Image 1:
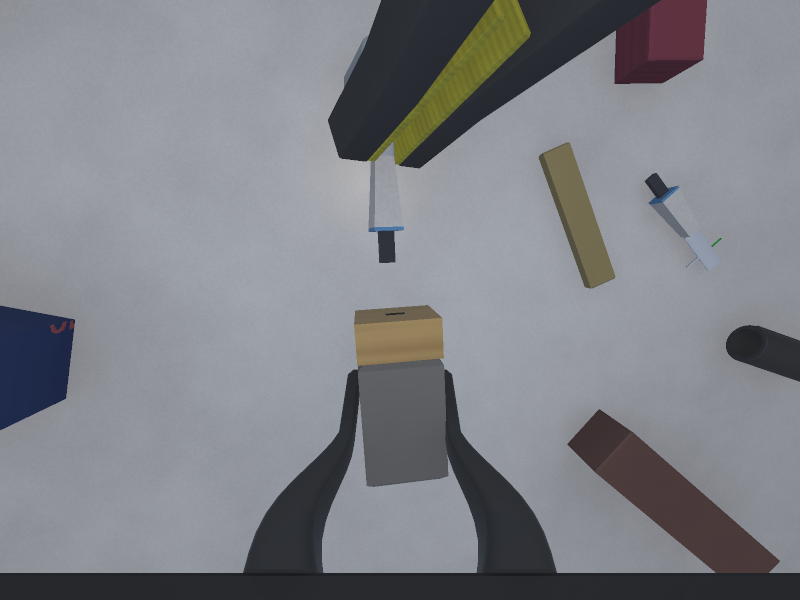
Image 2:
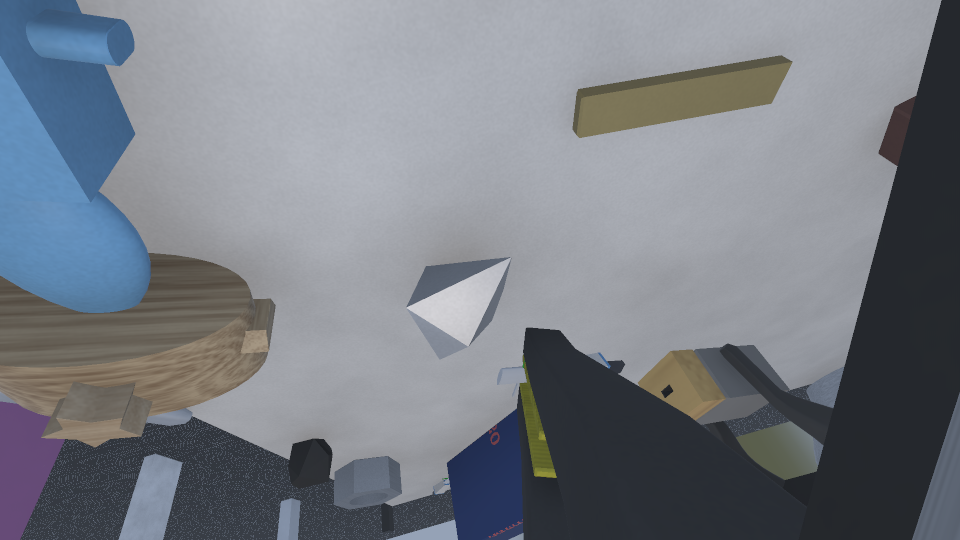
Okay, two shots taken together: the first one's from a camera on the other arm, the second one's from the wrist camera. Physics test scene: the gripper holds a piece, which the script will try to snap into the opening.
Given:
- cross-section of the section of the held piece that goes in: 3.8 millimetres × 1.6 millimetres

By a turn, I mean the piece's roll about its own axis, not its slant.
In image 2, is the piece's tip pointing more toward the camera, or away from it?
Away

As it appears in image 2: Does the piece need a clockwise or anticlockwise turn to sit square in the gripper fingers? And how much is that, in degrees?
Anticlockwise, 21°

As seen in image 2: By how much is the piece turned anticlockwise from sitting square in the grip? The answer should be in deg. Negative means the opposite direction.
-21

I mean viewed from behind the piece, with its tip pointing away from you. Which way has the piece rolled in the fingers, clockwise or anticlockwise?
Clockwise
